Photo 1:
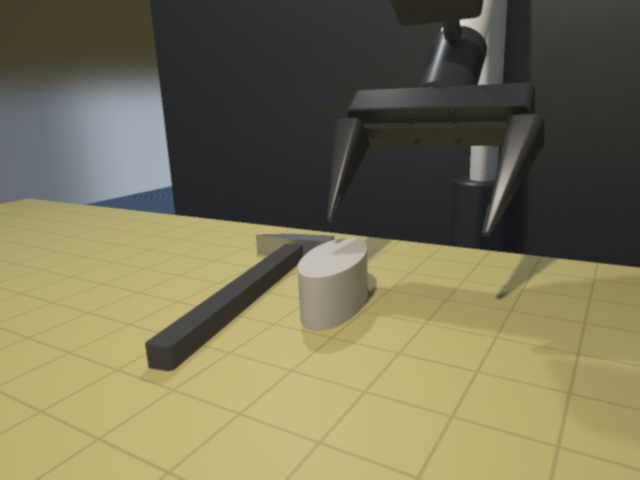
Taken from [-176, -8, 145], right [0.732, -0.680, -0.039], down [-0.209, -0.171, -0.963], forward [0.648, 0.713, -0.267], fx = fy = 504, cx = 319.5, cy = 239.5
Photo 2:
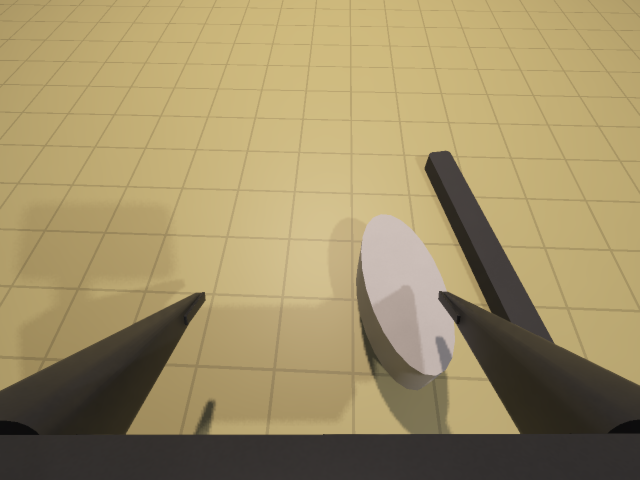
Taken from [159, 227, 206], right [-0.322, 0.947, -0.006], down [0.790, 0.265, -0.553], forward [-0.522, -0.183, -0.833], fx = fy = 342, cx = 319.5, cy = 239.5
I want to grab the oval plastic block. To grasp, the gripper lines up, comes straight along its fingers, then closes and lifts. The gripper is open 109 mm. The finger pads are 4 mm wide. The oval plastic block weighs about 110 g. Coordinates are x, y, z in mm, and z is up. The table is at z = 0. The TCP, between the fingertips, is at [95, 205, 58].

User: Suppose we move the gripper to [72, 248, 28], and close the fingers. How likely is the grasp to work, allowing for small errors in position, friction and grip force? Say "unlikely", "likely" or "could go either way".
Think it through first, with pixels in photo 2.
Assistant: Open fingertips: [309, 304] and [506, 303]
Their height above the table: 28 mm
Way in: clear.
The fingers overlap it by 17 mm from their tips.
Width at the pads: 41 mm
Once gripped, the pads press on it about 5° from head-on.
Weight: about 110 g
Center of mass: [398, 297]
The pads can hold that.
Answer: likely

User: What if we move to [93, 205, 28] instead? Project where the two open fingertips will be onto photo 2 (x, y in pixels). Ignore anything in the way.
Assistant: [223, 315] and [423, 314]

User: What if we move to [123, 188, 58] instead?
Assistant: [139, 339] and [389, 338]
